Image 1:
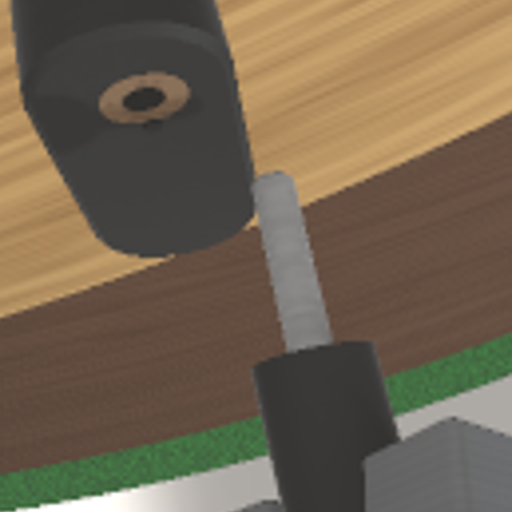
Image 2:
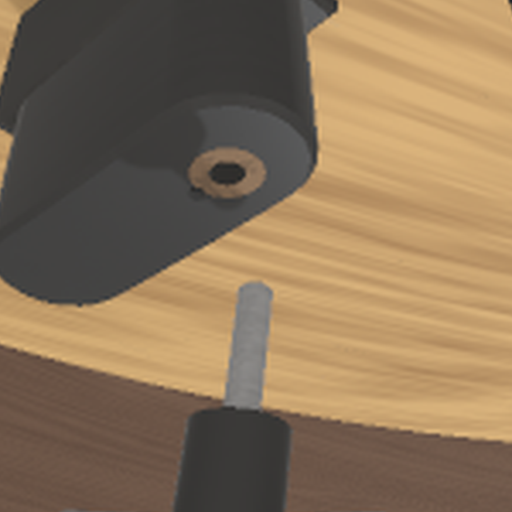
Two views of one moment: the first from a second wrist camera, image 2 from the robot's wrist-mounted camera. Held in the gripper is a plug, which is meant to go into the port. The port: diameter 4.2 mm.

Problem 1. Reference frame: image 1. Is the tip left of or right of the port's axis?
Right
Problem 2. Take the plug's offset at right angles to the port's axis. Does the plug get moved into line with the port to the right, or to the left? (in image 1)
left
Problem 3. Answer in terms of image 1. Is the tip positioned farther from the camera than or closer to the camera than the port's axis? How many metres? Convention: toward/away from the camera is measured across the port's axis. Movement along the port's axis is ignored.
0.005 m farther
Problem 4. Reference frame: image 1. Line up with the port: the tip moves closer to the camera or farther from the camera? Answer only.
Closer
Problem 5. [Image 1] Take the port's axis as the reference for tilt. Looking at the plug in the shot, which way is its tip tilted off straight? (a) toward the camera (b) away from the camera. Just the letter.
a
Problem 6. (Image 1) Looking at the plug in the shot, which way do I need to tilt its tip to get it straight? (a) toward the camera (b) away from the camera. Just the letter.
b
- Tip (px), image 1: x=271, y=177
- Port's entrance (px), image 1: x=144, y=99
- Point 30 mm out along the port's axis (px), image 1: x=221, y=402
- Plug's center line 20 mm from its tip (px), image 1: x=318, y=380
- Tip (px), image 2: x=256, y=287
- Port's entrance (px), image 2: x=227, y=173
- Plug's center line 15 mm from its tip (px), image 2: x=242, y=403
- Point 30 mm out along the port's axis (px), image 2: x=226, y=418
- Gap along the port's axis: 0.009 m
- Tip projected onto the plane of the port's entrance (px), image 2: x=254, y=227
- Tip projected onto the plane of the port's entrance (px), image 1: x=248, y=101
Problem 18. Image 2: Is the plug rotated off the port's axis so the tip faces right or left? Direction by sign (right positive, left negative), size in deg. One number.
6.3
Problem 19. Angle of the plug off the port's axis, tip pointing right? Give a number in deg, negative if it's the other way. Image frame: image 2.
6.3
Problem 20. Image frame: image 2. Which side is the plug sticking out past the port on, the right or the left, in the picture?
right
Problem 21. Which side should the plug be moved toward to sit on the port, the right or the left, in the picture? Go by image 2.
left
